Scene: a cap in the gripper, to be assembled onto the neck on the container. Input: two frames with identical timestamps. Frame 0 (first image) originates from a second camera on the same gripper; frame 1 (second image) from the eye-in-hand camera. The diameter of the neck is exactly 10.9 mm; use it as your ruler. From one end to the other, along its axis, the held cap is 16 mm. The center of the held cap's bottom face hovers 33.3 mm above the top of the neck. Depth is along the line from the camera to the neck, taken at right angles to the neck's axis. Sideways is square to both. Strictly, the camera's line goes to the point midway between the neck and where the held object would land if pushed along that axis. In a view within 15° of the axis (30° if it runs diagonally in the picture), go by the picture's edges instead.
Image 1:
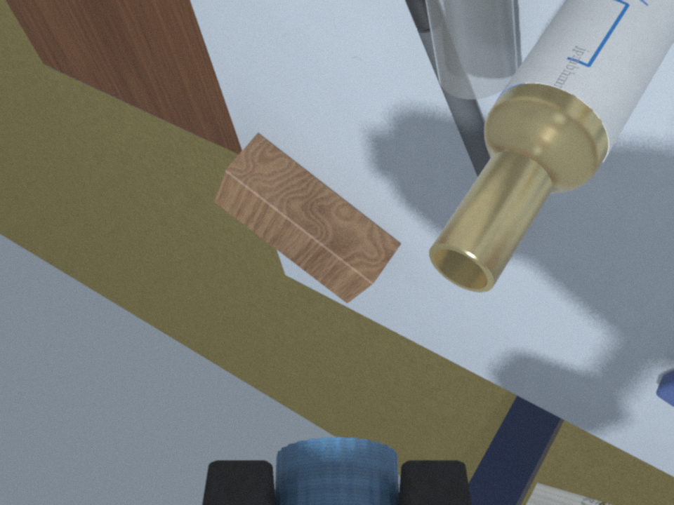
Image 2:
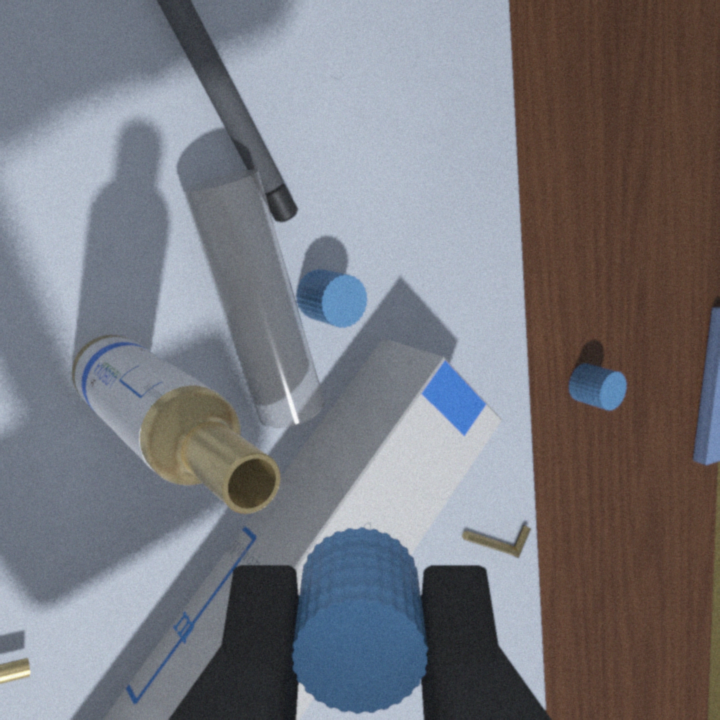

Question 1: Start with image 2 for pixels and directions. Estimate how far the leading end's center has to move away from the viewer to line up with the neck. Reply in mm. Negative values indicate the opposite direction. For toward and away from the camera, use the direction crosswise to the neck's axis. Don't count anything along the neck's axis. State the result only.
-1
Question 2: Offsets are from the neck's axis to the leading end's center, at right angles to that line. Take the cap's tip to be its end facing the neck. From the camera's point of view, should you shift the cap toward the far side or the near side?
The near side
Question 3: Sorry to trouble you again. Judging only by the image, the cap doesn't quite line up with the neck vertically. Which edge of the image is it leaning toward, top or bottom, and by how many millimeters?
Bottom, 1 mm
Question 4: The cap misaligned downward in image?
Yes
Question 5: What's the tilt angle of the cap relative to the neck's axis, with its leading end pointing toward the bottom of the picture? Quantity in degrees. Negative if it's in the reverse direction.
-26.2
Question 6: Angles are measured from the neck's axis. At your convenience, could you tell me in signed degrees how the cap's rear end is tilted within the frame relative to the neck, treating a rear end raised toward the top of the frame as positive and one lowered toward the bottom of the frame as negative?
-26.2°
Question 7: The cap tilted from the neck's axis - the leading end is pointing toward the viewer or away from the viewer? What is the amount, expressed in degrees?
21.1° away
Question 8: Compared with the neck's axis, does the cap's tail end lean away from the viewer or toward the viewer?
Toward
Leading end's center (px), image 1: [337, 456]
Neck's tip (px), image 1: [460, 269]
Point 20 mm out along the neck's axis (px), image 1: [390, 378]
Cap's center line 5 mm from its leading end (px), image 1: [337, 495]
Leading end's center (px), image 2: [359, 578]
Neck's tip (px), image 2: [252, 483]
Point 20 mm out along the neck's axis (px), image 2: [310, 529]
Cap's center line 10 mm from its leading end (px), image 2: [359, 626]
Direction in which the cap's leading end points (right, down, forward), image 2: [0.00, -0.31, 0.95]
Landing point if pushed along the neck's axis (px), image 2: [253, 492]
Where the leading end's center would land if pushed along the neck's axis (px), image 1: [460, 264]
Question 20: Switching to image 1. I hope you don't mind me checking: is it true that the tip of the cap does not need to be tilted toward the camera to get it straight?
No
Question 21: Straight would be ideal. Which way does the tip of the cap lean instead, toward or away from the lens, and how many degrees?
Away from the lens, 9.1°
